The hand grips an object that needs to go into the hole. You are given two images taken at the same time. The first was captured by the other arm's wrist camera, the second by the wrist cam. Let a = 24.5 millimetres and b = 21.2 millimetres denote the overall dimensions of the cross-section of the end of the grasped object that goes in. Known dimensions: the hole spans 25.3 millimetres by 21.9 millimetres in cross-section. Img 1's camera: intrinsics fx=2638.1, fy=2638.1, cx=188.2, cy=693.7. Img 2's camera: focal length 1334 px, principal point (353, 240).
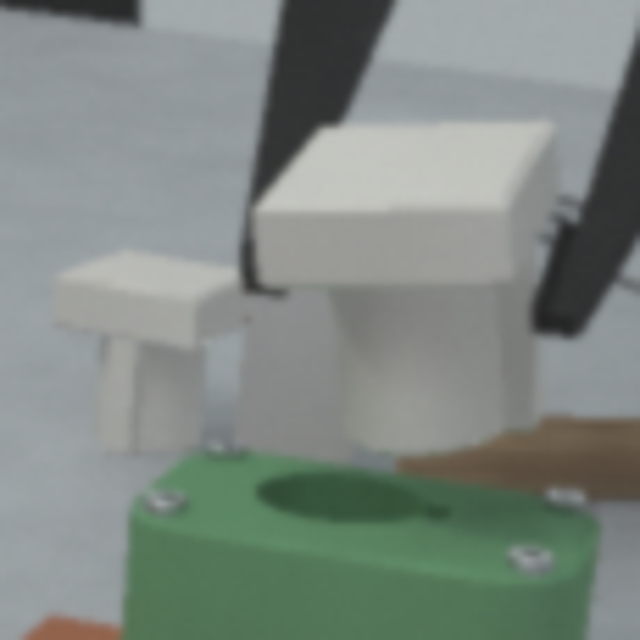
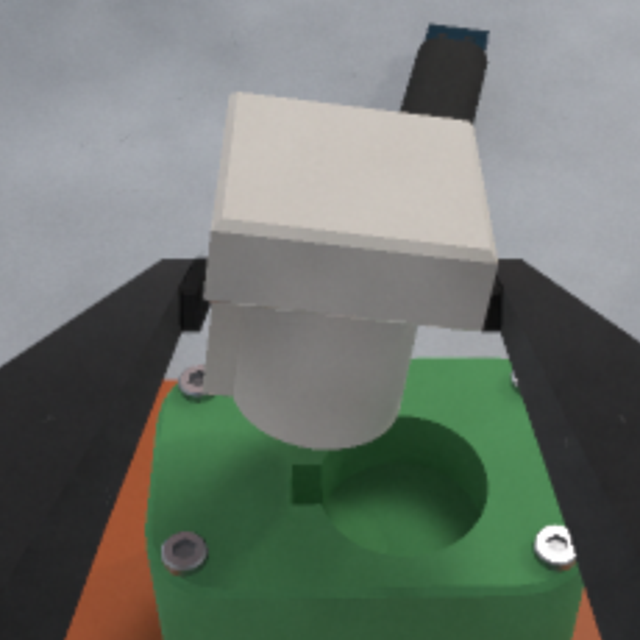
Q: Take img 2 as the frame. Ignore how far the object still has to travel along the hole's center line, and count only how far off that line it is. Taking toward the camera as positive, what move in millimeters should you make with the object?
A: 4.1 mm
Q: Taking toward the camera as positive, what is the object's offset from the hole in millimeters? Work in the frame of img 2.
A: -4.1 mm
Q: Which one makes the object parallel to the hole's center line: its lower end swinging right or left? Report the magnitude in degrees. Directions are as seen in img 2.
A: right, 8 deg
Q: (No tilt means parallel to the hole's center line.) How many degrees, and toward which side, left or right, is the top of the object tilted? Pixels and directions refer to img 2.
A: 8 degrees, right
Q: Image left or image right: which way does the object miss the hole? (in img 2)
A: Image left
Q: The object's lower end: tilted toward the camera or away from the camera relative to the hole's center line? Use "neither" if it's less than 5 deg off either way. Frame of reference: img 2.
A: toward
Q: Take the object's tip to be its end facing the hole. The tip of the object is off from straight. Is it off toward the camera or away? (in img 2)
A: toward
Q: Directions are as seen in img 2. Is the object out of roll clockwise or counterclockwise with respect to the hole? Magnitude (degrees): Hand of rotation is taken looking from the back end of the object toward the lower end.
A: clockwise, 1 deg
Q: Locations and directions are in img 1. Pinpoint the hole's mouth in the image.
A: (340, 497)
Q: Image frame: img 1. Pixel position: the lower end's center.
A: (428, 422)
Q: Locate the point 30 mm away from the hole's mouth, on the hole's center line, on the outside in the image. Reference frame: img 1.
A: (363, 264)
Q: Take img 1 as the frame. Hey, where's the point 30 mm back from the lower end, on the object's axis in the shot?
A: (409, 186)
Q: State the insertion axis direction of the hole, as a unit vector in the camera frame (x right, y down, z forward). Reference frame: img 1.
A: [-0.07, 0.93, 0.36]
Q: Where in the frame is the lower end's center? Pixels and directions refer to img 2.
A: (315, 394)
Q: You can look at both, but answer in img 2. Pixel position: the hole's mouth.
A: (403, 482)
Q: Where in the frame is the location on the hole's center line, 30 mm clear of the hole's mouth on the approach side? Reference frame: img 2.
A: (410, 324)
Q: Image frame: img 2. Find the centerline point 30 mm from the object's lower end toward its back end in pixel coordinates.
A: (351, 189)
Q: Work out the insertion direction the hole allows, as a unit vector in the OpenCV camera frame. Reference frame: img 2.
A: [0.00, 0.72, 0.69]
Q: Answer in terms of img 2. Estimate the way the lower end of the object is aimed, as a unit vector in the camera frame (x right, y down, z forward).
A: [-0.15, 0.82, 0.55]
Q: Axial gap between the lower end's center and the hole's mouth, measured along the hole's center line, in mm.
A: 12.6 mm
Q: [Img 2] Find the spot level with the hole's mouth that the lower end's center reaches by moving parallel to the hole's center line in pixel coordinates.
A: (317, 456)
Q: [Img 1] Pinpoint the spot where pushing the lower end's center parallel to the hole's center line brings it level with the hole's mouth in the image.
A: (417, 520)
